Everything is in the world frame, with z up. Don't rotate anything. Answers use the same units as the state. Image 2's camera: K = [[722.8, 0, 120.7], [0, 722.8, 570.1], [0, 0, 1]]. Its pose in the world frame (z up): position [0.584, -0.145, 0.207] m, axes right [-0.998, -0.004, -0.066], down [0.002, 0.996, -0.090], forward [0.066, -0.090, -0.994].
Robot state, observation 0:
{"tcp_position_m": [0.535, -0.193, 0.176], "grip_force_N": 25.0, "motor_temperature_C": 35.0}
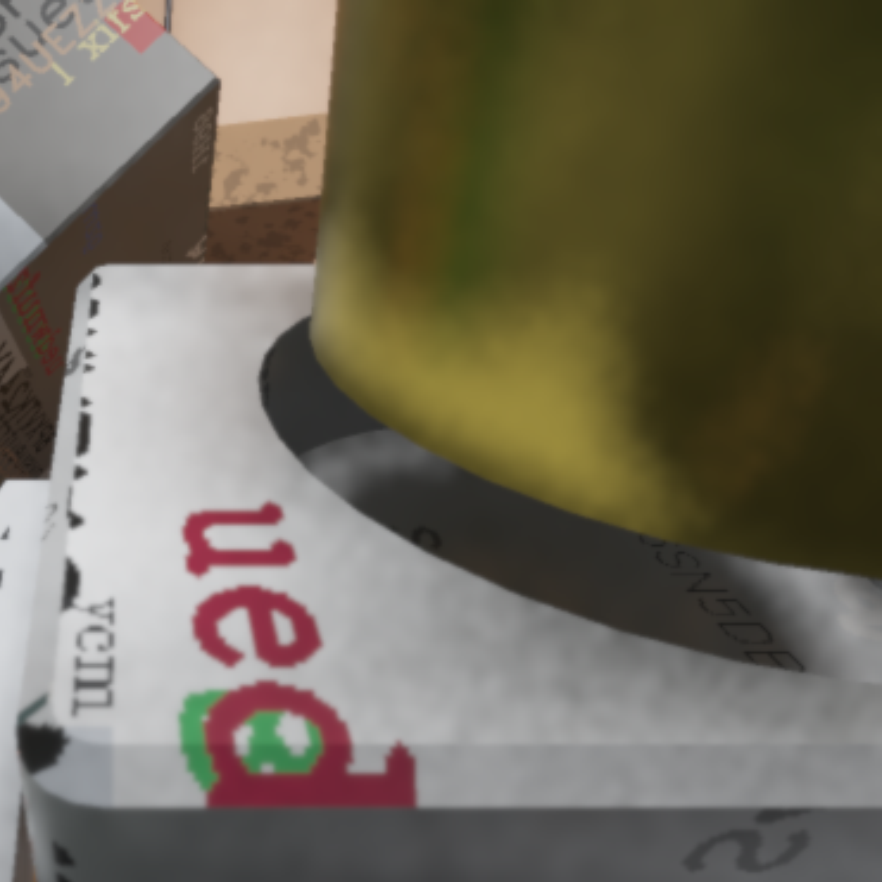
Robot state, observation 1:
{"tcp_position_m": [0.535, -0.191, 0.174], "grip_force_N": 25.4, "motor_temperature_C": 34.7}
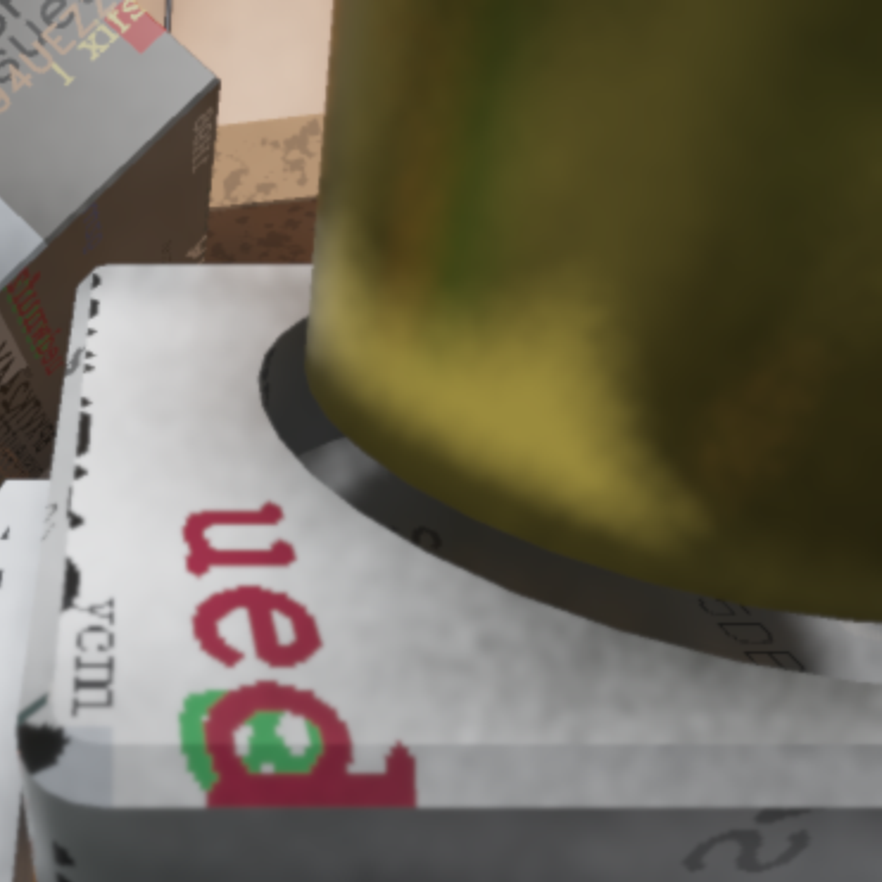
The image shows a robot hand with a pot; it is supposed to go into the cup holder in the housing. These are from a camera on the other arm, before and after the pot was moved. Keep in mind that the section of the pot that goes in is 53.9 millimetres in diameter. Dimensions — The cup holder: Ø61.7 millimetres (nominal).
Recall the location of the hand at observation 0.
[0.535, -0.193, 0.176]
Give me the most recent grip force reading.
25.4 N
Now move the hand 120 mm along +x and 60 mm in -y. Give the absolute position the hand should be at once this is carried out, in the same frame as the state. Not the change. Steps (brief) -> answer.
Now at [0.535, -0.191, 0.174]
Move by [0.120, -0.060, 0.000]
x: 0.535 + 0.120 = 0.655
y: -0.191 - 0.060 = -0.251
z: 0.174 + 0.000 = 0.174
Answer: [0.655, -0.251, 0.174]
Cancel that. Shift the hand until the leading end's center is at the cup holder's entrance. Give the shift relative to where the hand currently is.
[0.000, 0.000, -0.002]
